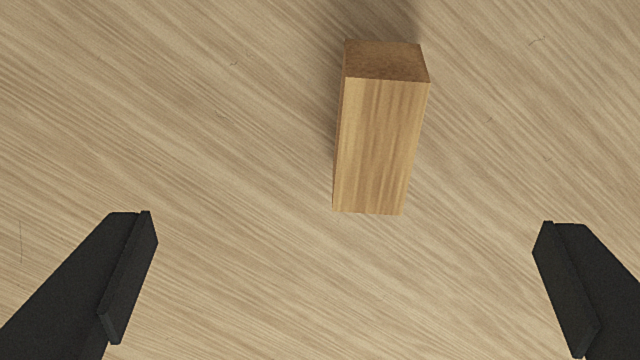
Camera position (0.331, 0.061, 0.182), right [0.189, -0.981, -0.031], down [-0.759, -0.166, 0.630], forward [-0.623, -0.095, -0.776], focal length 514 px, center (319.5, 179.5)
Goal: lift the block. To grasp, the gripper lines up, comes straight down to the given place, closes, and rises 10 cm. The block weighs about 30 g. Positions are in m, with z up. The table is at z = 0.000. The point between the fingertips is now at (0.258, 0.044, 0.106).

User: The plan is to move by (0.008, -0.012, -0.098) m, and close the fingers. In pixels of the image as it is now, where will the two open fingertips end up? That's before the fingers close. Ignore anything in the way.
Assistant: (269, 17) and (497, 21)

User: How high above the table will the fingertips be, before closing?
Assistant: 0.008 m

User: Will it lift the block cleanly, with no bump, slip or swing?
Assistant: No.

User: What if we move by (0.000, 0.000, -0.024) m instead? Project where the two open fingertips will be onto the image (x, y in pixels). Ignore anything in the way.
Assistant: (182, 157) and (507, 164)

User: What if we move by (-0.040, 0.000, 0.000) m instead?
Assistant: (156, 335) and (465, 344)

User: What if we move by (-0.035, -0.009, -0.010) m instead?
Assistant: (199, 298) and (497, 307)

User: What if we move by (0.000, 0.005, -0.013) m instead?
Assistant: (147, 183) and (497, 191)

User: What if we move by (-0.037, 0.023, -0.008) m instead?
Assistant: (78, 288) and (380, 297)
